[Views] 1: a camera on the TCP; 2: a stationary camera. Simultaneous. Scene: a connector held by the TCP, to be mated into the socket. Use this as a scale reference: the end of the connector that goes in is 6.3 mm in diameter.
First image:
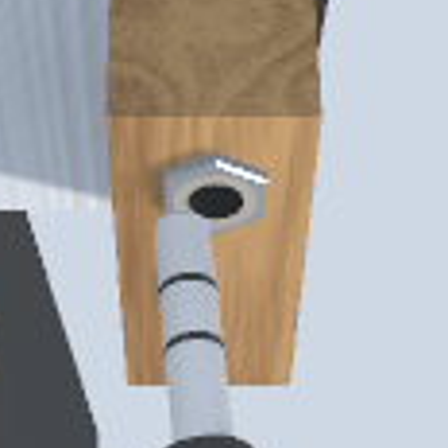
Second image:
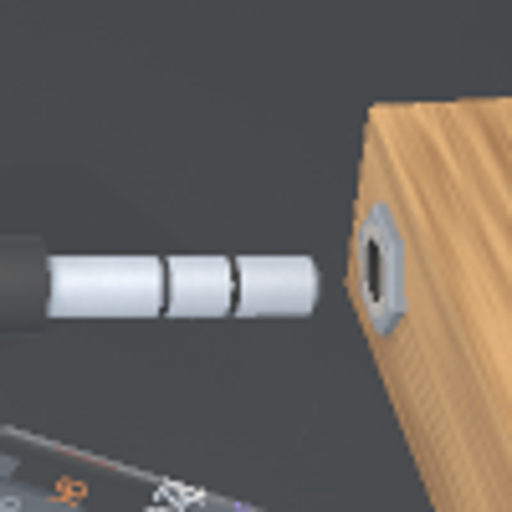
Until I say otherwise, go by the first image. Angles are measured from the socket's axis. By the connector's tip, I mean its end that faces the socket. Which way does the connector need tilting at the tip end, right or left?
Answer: Right
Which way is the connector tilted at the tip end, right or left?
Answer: Left
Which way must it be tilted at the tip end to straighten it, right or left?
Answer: right
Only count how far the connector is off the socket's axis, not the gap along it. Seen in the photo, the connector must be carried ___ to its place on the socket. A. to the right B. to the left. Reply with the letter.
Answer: A
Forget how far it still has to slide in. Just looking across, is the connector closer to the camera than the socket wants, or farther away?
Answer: closer
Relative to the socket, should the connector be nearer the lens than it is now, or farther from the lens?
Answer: Farther
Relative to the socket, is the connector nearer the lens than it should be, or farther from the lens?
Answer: Nearer
